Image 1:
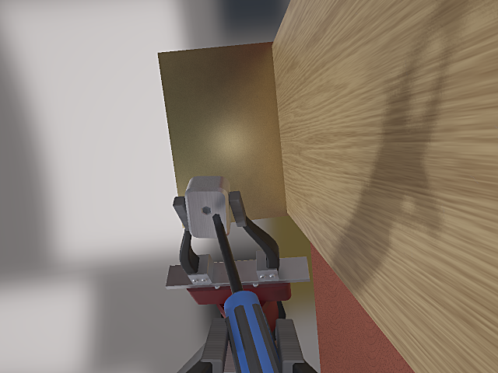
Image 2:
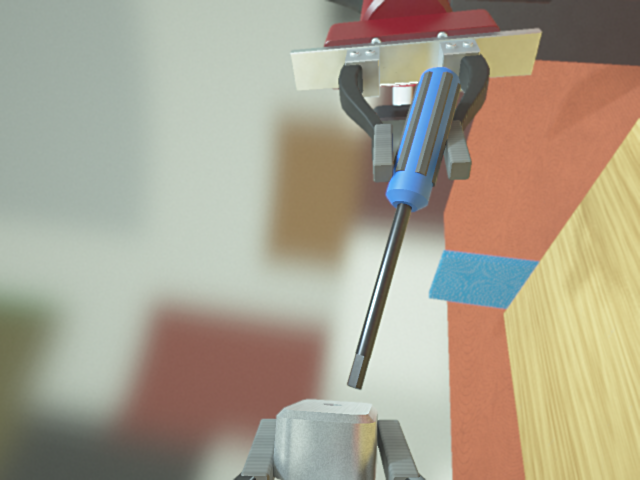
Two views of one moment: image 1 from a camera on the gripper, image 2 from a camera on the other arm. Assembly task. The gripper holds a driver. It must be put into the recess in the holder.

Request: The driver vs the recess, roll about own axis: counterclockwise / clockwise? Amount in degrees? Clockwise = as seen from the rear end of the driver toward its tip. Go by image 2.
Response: Can't tell exactly from this view: somewhere between 9° clockwise and 19° counterclockwise. I'd look again from closer, or from another side.
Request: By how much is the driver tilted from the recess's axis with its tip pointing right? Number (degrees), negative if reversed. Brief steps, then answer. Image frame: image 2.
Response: Tip at [353, 387]
50 mm back along its center line: [395, 240]
If it were straight, that would be at [356, 235]
The difference has a component of 38.2 px right
At about 2.91 px/mm, that's 38.2 / 2.91 = 13.1 mm
Its rear end leans asin(13.1 / 50) = 15° that way, so its tip points left
Answer: -15
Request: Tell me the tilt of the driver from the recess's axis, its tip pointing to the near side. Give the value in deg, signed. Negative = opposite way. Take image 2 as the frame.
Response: -1
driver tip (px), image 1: [216, 216]
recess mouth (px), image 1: [206, 210]
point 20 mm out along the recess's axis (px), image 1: [201, 231]
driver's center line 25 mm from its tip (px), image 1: [223, 242]
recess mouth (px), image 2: [332, 404]
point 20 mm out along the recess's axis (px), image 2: [334, 338]
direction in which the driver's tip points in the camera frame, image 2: [-0.31, 0.92, -0.26]
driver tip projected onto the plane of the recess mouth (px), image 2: [353, 406]
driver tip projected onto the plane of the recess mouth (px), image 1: [217, 211]
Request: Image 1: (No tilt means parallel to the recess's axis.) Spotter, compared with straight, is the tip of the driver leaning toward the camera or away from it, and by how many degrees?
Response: Away from the camera, 4°
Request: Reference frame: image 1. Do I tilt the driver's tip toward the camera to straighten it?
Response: Yes.
